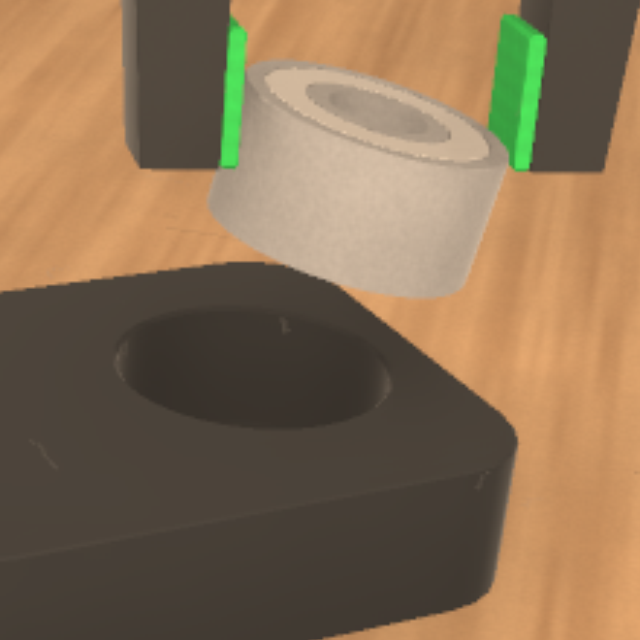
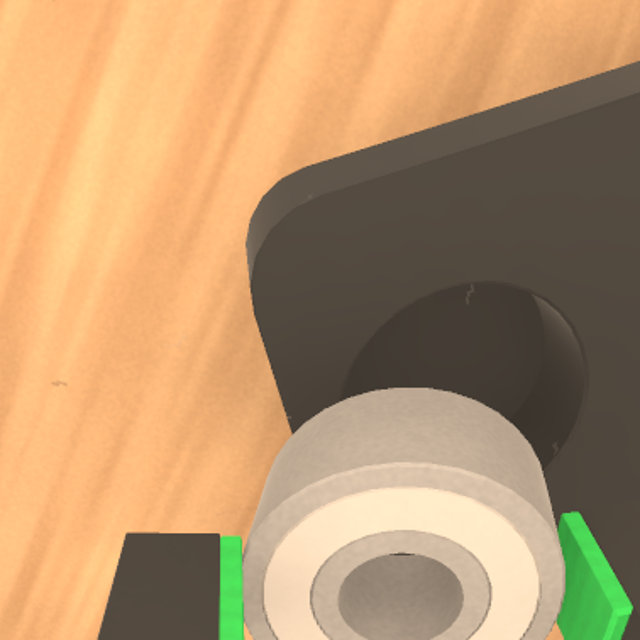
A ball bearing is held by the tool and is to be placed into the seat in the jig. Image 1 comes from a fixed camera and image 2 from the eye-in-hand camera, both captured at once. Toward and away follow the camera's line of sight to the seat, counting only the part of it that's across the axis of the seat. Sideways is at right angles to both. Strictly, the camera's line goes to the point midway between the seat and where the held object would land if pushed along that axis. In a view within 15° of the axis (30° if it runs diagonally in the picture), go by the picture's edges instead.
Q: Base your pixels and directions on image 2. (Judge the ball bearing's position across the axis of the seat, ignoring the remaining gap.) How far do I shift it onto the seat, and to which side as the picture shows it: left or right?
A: 12 mm to the right

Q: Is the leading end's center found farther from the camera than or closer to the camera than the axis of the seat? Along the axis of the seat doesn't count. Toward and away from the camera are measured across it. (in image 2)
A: Farther

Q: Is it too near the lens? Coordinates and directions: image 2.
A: No

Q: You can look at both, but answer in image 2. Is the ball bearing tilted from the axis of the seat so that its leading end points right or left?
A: Right

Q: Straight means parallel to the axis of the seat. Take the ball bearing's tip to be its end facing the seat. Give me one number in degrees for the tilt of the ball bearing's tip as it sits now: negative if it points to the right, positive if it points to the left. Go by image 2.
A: -11°
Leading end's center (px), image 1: [337, 238]
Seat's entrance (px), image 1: [253, 364]
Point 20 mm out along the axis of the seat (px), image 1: [268, 208]
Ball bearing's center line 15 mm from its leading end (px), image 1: [375, 121]
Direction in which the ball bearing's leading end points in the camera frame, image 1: [-0.28, 0.83, 0.49]
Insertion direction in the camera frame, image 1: [-0.08, 0.83, 0.56]
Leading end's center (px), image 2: [404, 513]
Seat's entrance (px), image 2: [467, 406]
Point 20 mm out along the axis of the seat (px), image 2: [515, 486]
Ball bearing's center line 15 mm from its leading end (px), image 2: [400, 594]
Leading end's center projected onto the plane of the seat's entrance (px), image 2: [384, 455]
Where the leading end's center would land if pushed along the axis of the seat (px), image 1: [325, 340]

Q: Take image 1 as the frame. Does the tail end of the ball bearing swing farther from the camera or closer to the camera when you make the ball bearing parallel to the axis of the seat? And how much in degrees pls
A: Closer, 4°

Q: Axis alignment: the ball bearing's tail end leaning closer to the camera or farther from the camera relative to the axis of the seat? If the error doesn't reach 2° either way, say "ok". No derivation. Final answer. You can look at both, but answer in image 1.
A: Farther
